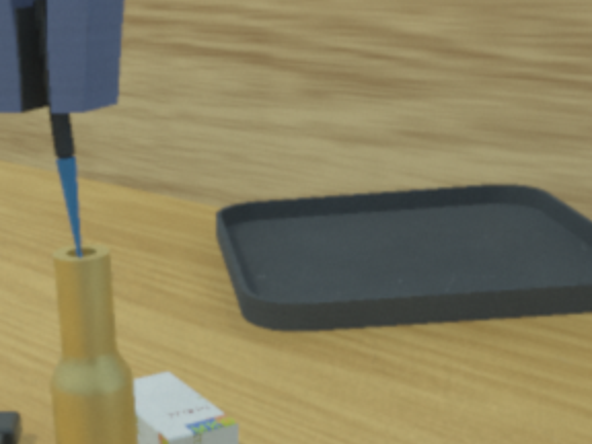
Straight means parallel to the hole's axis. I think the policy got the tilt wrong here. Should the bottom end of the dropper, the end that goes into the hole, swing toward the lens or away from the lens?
away
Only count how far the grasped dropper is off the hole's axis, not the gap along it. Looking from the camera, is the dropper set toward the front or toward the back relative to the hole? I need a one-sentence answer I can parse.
It is set toward the front.
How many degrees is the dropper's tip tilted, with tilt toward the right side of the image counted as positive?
3°
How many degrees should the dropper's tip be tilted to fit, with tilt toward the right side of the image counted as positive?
-3°
